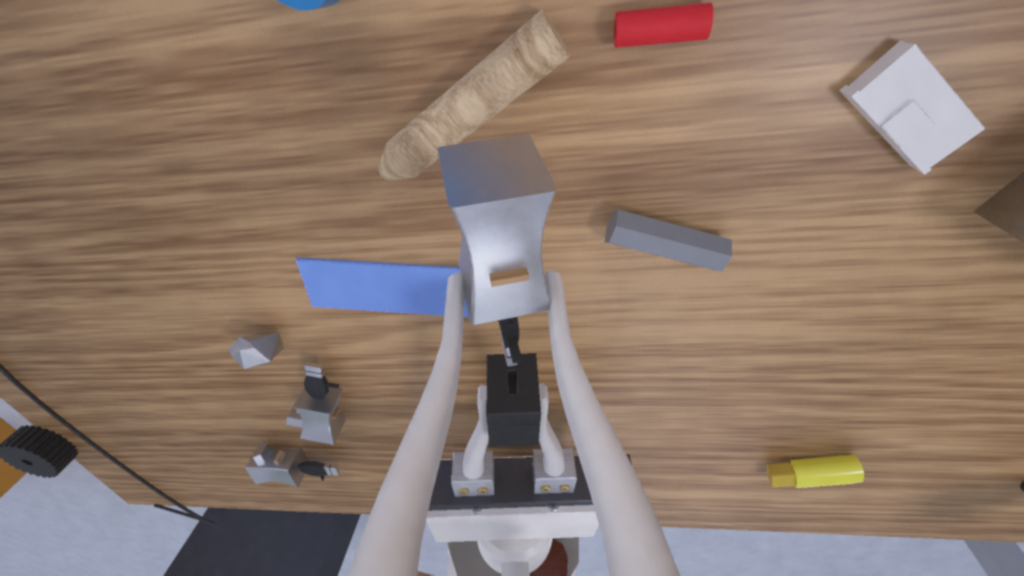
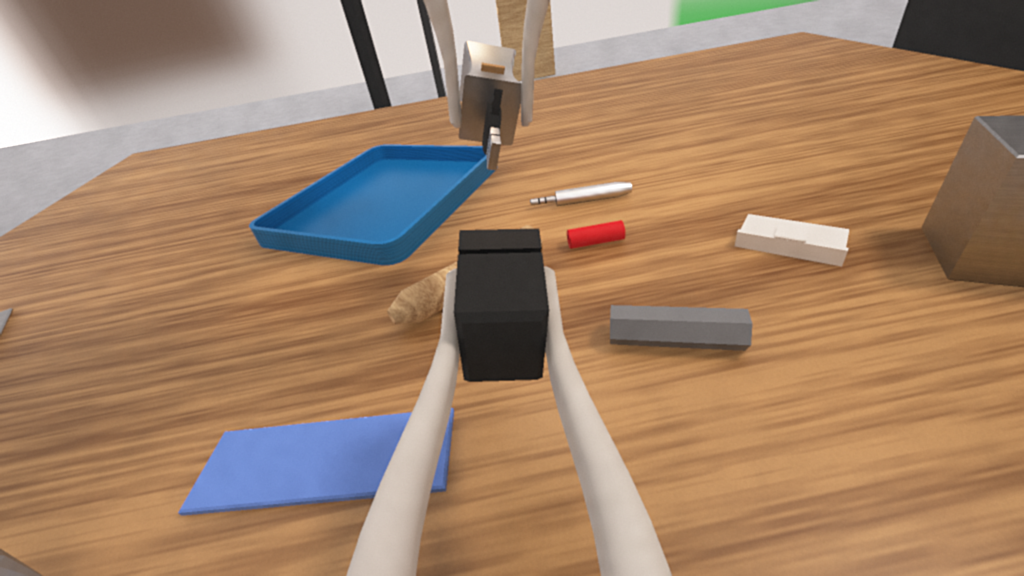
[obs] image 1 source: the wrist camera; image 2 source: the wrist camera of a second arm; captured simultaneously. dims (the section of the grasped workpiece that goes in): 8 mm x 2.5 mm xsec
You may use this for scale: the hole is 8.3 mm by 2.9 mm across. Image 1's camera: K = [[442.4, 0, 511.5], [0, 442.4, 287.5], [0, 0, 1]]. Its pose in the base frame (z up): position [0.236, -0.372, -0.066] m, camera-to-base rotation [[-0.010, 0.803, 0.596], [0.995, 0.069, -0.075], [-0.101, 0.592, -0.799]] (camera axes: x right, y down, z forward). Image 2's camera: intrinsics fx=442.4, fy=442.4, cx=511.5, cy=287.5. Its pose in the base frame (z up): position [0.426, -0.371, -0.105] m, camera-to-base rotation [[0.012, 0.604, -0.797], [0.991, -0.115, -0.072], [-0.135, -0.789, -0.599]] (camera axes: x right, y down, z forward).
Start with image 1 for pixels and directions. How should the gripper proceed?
Tilt the grasped workpiece's back end 2.3 deg right, pivoting on its leading end. Twist it 10.3 deg clockwise, as seen from its back end. Move the grasped workpiece 0.7 mm right and 10.0 mm away from the camera. Then slide it straight in.

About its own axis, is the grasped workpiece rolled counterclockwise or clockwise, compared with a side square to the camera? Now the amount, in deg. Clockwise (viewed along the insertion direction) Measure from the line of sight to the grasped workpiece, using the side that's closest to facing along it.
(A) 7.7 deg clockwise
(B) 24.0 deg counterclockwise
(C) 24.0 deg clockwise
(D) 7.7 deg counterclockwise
D

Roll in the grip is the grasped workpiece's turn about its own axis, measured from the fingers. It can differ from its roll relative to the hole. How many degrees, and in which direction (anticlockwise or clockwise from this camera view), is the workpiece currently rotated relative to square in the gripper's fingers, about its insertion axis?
10.3°, anticlockwise

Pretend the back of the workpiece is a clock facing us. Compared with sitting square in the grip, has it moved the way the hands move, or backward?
It has moved backward, 10.3°.

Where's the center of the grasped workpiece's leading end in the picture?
(509, 353)

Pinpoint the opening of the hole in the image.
(512, 381)

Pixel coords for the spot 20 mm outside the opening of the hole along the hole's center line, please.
(512, 344)

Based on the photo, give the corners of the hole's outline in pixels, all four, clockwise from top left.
(507, 370), (516, 370), (517, 393), (508, 393)

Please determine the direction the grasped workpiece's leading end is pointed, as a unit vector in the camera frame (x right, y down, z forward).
[0.05, 0.69, 0.72]

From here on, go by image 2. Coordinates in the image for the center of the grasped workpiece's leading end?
(494, 156)

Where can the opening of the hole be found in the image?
(500, 266)

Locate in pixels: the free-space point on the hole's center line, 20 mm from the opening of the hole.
(499, 211)

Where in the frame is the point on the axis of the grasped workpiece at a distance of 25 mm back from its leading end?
(490, 112)

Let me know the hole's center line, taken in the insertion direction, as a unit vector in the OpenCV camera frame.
[0.04, 0.73, -0.68]

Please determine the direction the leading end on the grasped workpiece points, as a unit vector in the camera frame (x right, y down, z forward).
[0.08, 0.72, -0.69]

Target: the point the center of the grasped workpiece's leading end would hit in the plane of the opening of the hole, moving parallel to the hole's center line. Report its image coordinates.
(495, 232)

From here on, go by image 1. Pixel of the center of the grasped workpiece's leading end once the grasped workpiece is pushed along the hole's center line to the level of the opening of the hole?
(510, 410)

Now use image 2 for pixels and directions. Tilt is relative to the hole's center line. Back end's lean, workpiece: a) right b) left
b

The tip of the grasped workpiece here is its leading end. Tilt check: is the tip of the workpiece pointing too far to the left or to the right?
right
